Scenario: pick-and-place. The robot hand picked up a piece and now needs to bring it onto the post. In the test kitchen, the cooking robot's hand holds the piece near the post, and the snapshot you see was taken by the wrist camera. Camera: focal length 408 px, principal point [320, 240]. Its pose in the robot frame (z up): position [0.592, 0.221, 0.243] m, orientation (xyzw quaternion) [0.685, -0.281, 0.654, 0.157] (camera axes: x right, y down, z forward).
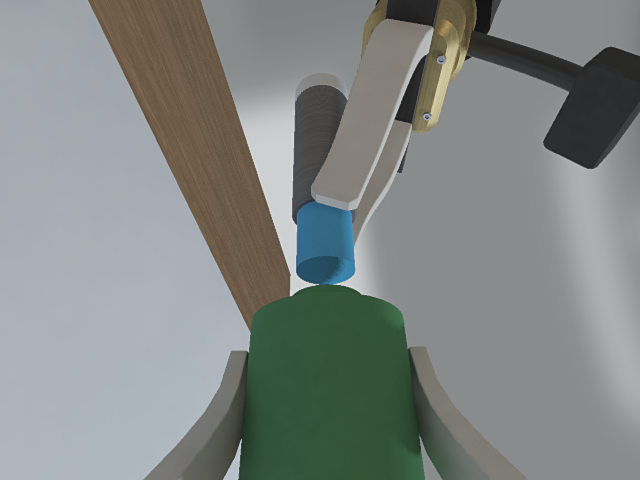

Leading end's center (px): [326, 300]
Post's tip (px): [325, 271]
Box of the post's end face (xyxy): [295, 256, 355, 284]
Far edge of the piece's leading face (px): [327, 315]
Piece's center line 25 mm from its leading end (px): [328, 369]
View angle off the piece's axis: 65°
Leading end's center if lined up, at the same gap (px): [326, 294]
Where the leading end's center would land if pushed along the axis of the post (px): [326, 278]

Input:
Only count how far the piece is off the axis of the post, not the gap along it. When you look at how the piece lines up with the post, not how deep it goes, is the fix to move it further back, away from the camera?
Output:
No

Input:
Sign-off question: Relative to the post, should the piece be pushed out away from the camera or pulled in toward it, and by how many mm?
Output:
In toward the camera, 5 mm

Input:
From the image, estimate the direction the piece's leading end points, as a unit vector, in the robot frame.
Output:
[0.94, 0.35, 0.06]

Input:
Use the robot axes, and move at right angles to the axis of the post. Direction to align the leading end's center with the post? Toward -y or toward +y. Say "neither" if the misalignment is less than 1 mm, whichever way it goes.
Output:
+y

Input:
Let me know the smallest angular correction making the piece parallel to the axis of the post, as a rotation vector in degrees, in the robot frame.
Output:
[0, 0, 0]
